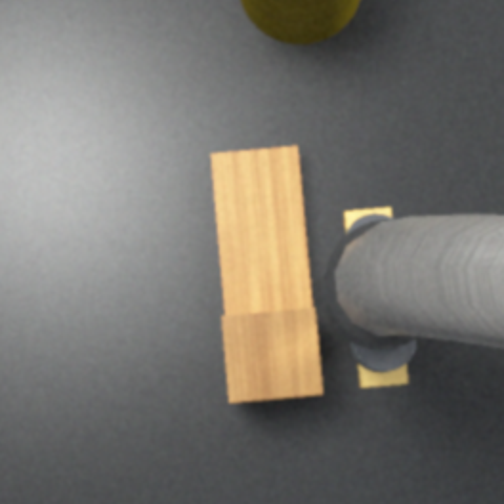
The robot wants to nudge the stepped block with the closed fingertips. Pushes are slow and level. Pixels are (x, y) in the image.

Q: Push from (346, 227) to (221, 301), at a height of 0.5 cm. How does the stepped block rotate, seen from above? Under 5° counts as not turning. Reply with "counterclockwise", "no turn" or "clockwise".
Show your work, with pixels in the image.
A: In the image, it goes mostly left.
The center of mass is at (269, 315).
The push's line passes above the center of mass.
Pushing left, above the center of mass, turns it counterclockwise.
Answer: counterclockwise
